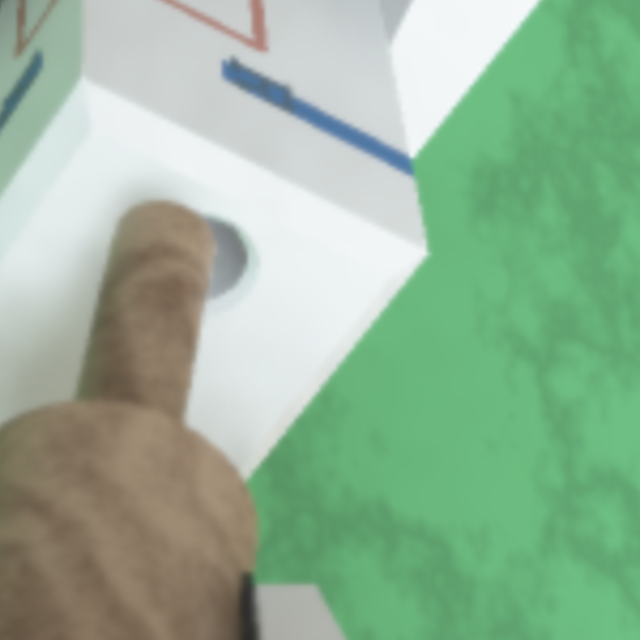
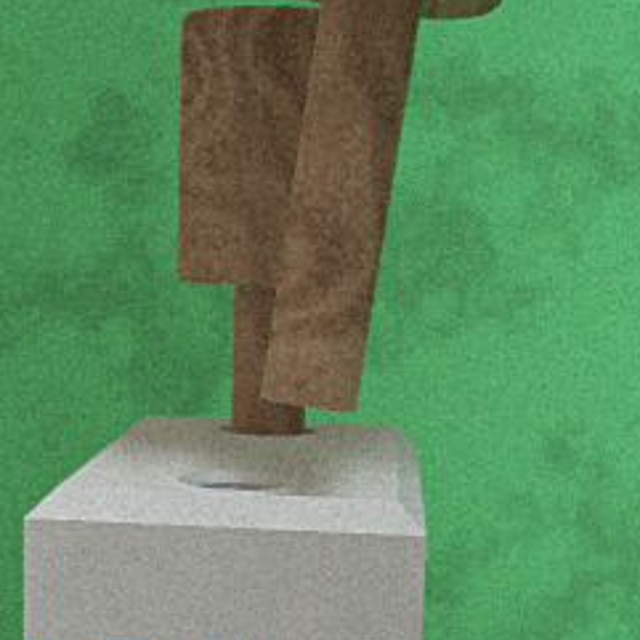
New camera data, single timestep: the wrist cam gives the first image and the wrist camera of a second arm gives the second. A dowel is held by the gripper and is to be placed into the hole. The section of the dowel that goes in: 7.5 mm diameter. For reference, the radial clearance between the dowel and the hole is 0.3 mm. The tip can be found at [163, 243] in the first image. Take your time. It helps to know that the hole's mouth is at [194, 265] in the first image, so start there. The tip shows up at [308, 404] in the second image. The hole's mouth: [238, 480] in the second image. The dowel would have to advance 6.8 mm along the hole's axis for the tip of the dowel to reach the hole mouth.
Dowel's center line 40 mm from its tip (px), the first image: [87, 615]
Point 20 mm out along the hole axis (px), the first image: [203, 430]
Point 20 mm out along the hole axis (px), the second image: [245, 227]
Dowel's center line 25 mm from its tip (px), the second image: [360, 72]
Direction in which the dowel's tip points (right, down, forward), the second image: [-0.15, 0.98, 0.14]
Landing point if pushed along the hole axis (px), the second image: [304, 492]
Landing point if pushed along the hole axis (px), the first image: [161, 191]
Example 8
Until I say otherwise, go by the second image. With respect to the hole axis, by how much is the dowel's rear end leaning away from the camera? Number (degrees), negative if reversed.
3
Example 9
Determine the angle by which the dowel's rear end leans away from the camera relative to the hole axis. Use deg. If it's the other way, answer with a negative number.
3
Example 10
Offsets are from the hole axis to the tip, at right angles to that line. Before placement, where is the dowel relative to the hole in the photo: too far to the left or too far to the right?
It's too far to the right.
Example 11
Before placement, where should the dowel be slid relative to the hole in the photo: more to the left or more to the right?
It should be slid more to the left.
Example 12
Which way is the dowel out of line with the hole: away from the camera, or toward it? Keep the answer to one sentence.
It is out of line toward the camera.
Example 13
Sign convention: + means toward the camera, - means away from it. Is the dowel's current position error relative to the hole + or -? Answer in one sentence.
The error is +.
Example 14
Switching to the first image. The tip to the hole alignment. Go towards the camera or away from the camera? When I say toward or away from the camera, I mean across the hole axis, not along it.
Away
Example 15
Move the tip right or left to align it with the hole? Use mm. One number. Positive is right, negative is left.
2
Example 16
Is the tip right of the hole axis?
No
